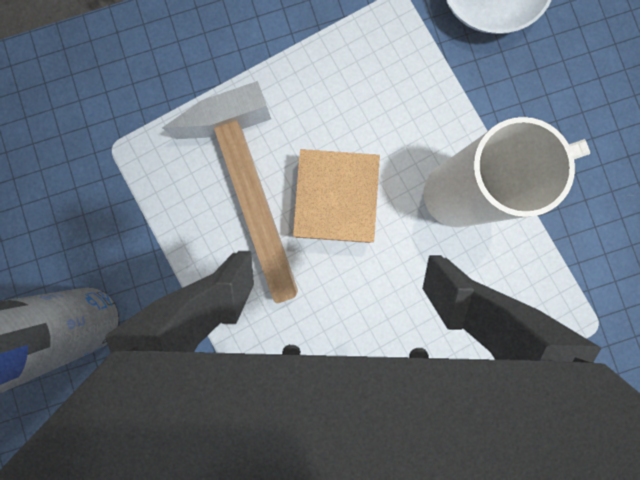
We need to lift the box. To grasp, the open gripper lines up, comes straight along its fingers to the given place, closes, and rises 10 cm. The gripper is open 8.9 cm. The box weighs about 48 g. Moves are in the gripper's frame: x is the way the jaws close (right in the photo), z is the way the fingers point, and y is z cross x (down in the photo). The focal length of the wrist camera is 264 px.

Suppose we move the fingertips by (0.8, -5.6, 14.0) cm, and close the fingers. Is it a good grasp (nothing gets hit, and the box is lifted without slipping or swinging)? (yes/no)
no

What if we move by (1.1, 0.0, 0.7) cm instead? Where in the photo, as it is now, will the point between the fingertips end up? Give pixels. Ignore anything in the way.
(357, 264)

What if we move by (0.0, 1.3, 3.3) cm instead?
(335, 263)

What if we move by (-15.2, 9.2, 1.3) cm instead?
(113, 371)

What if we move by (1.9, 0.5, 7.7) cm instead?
(356, 228)

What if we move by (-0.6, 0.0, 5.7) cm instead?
(325, 231)

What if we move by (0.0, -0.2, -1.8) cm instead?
(341, 286)

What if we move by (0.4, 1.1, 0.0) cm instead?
(344, 289)

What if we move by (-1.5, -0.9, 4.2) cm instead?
(312, 226)
